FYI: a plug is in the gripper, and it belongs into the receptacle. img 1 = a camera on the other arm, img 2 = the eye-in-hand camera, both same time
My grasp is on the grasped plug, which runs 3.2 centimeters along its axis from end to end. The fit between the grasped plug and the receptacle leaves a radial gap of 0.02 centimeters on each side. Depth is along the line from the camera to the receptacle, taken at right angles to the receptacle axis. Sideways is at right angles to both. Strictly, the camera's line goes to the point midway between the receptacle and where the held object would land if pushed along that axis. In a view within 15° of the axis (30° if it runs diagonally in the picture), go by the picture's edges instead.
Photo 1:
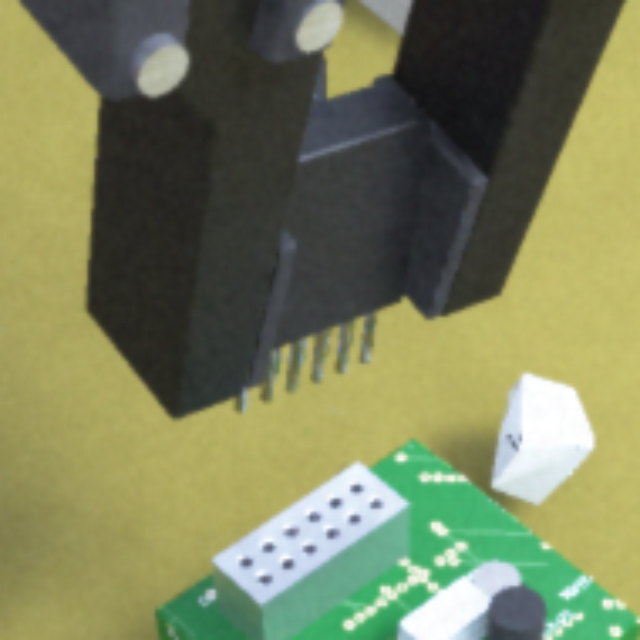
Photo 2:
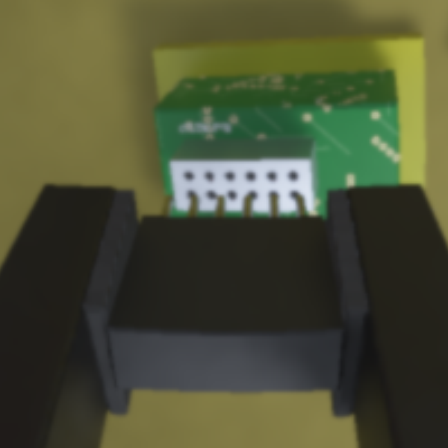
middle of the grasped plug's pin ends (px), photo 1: [294, 375]
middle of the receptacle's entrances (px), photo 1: [311, 531]
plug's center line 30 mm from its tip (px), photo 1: [321, 138]
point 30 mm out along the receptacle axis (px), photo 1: [301, 345]
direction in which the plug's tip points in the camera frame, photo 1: [-0.10, 0.65, 0.75]
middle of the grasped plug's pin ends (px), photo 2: [234, 210]
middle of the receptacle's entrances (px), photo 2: [241, 186]
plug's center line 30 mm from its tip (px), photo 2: [226, 354]
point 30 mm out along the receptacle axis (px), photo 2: [196, 289]
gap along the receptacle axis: 19.3 mm
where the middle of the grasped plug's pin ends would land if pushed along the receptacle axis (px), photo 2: [258, 154]
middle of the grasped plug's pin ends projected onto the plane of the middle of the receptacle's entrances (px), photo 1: [301, 491]

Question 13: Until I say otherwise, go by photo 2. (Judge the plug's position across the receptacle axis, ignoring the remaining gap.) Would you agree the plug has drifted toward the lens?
Yes

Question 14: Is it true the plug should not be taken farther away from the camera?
No

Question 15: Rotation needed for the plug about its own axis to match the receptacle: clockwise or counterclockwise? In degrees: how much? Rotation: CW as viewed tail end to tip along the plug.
counterclockwise, 4°

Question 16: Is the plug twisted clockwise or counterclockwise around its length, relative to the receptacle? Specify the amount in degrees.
clockwise, 4°

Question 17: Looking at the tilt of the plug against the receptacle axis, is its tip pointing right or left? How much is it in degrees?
left, 9°

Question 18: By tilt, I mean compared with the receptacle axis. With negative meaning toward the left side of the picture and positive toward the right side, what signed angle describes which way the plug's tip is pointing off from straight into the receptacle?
-9°

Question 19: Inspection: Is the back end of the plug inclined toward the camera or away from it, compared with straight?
The back end is inclined 4° toward the camera.
